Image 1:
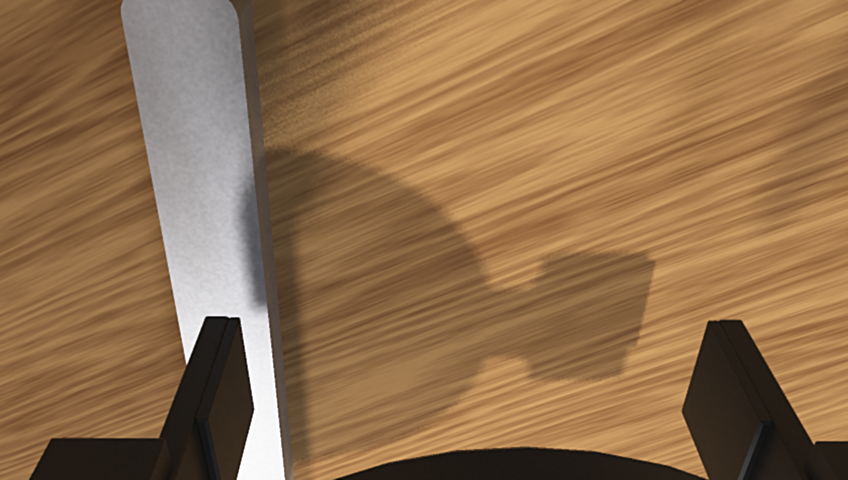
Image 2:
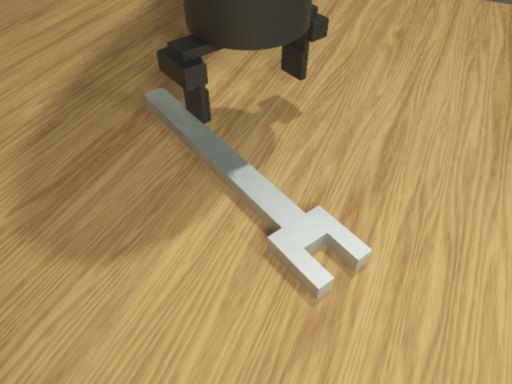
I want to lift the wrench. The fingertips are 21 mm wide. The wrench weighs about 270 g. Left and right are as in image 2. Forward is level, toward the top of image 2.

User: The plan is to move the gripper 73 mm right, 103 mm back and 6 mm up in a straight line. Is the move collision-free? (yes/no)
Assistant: yes
